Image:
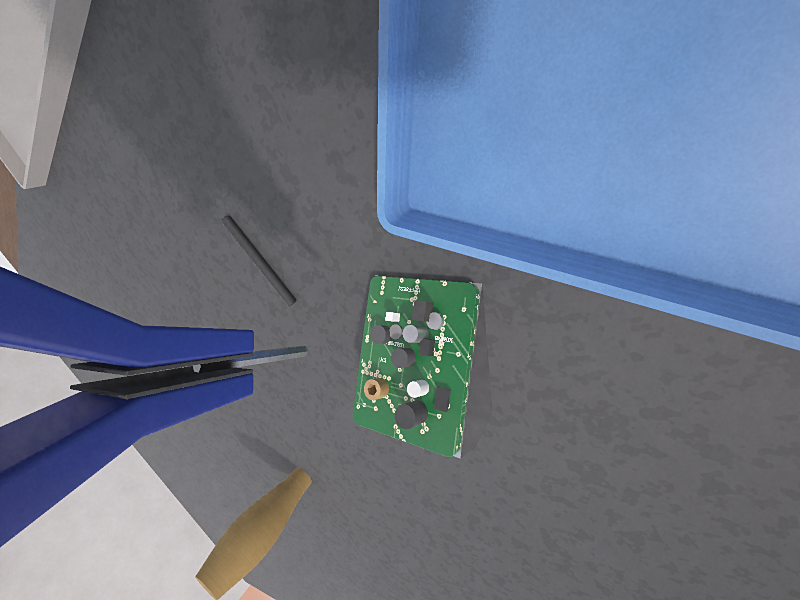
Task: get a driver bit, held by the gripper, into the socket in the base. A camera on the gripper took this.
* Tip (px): (304, 350)
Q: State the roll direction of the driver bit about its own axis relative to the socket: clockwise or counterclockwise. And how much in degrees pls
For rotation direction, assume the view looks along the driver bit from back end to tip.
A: Unclear from this view: somewhere between 3 degrees clockwise and 26 degrees counterclockwise. A closer look or another angle would help.
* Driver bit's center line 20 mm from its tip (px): (240, 359)
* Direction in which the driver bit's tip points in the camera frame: [0.50, 0.02, 0.87]
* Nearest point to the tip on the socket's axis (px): (315, 401)
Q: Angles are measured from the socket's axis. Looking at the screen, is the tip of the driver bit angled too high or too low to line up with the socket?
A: Too high
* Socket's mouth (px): (372, 389)
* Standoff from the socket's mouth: 26 mm
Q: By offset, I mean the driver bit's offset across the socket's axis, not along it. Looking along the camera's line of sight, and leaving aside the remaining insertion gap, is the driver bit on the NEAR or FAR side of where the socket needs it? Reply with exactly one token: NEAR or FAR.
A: FAR
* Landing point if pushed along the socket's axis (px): (360, 348)
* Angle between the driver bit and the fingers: 6 degrees
